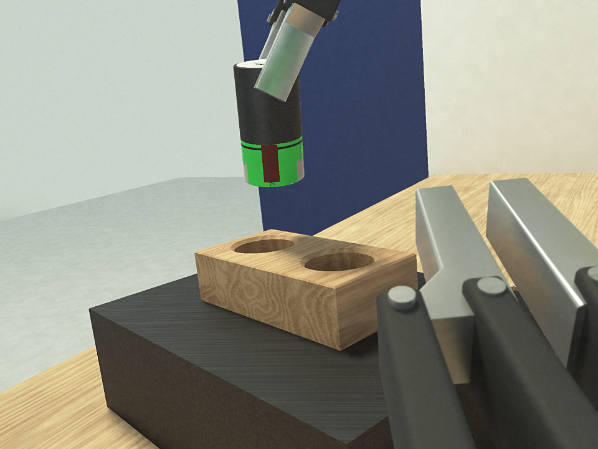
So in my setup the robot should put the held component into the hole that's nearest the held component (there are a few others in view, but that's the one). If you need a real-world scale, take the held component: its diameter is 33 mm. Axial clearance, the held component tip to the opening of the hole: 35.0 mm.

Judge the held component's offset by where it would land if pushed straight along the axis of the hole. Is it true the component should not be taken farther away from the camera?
Yes

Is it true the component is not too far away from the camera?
No

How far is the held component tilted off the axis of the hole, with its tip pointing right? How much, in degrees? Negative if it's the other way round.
-1

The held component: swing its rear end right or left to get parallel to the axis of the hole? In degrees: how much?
1° left

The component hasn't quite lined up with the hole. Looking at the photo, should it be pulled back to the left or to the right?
It should be pulled back to the left.

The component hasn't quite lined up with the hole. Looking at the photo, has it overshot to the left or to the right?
It has overshot to the right.

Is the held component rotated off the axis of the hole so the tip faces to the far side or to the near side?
far side
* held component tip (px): (274, 177)
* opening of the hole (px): (264, 243)
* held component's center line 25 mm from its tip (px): (271, 132)
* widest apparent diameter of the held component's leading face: 60 px
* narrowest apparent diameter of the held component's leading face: 19 px
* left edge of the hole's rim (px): (233, 247)
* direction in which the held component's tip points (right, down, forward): [0.06, 0.92, 0.40]
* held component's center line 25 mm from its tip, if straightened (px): (269, 131)
